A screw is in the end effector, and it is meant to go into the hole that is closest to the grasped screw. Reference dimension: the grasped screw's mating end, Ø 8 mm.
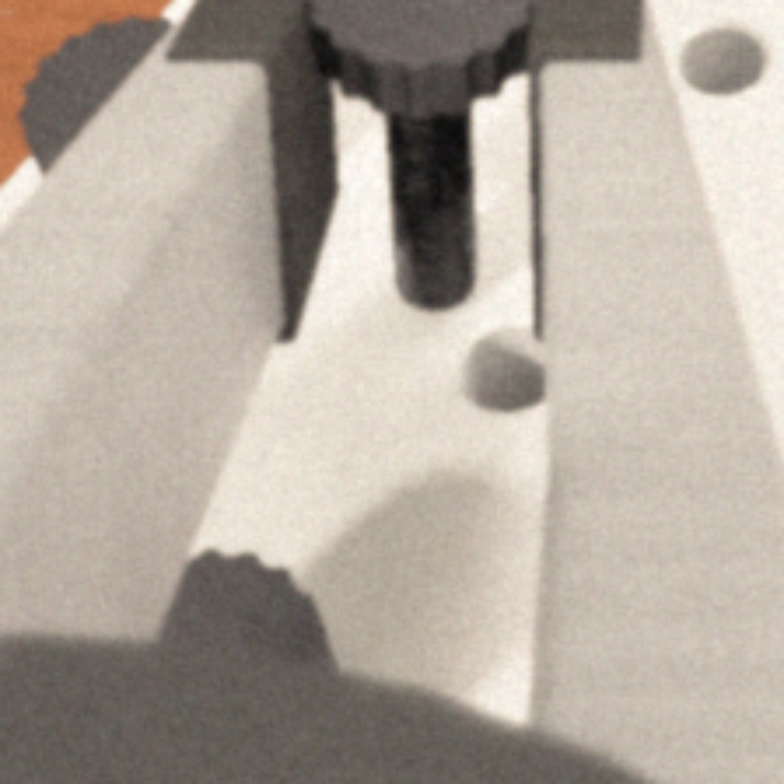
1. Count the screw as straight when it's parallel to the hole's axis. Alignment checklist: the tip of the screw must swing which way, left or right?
right

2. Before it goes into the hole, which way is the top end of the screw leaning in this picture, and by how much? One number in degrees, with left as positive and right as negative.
-6°

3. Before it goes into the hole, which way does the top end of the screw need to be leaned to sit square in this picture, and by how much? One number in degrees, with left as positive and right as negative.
6°

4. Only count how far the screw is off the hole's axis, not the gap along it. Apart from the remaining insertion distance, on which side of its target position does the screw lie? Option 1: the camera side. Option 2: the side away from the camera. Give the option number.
2

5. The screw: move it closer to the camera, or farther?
Closer

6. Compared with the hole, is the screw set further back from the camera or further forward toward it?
Further back

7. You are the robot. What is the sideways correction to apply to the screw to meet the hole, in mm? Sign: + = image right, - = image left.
+5.2 mm
